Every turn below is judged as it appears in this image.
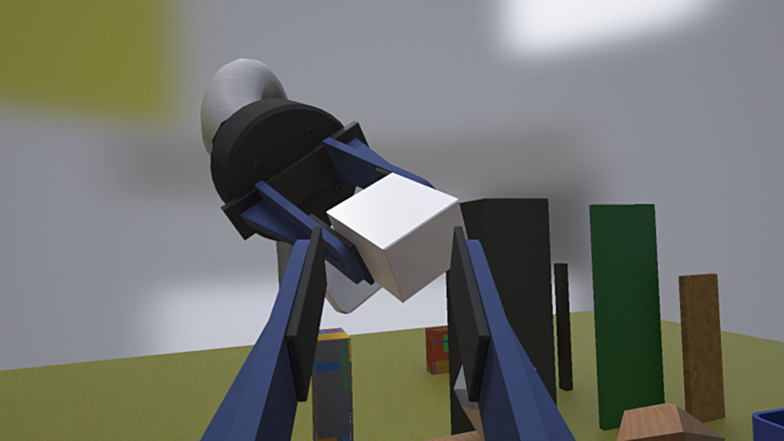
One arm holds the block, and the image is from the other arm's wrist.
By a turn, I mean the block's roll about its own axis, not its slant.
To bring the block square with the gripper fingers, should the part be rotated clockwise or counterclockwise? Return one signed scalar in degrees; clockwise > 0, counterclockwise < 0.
-5
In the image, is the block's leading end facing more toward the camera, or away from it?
toward
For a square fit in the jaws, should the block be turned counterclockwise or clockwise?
counterclockwise
